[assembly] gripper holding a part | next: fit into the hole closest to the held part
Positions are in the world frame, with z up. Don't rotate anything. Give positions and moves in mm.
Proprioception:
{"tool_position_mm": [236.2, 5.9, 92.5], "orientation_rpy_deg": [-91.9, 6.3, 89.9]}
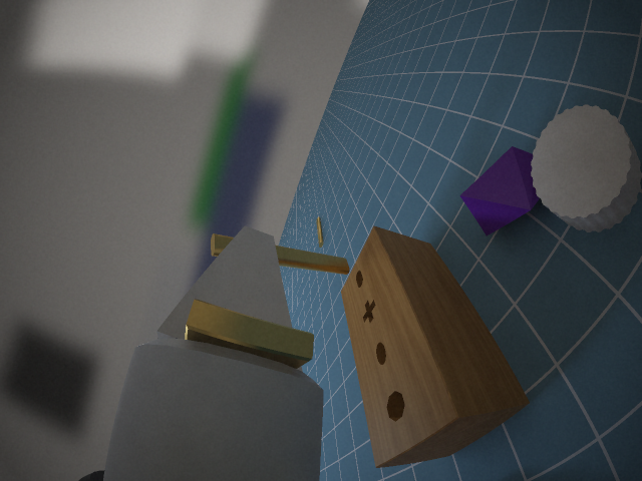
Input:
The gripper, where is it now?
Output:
[236.2, 5.9, 92.5]
